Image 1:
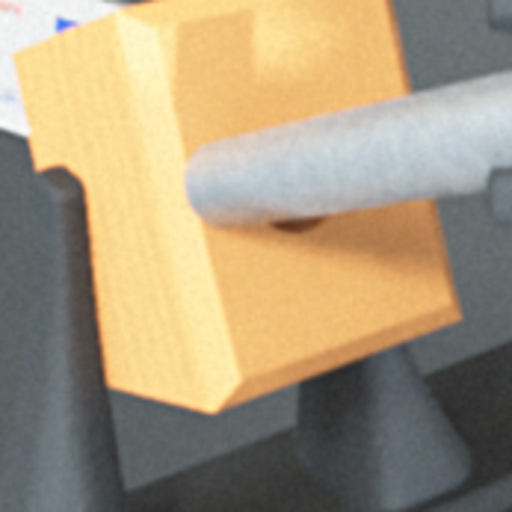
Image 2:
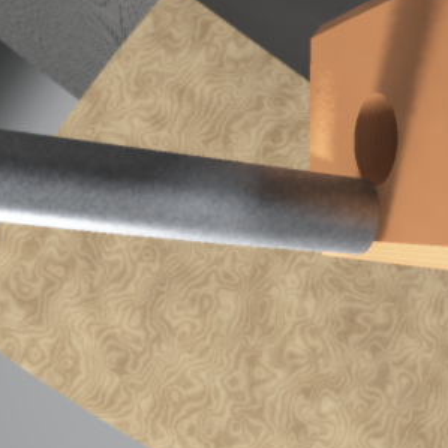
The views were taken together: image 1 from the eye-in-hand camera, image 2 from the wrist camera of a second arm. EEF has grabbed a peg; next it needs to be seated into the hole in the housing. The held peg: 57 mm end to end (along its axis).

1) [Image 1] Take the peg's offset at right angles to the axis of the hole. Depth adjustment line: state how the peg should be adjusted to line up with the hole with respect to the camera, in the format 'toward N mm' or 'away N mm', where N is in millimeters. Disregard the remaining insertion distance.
away 6.9 mm
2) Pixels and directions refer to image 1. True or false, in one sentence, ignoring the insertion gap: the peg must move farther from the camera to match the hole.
True, it must move farther from the camera.
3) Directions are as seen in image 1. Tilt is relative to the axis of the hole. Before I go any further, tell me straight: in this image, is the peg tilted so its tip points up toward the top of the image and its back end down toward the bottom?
No
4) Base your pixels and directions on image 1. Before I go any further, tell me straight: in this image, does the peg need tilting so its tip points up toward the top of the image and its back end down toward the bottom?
Yes
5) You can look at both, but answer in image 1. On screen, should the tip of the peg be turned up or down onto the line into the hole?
up
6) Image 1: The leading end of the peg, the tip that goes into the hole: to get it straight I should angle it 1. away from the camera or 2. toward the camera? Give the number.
1
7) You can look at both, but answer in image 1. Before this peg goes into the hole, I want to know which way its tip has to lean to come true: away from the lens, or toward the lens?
Away from the lens
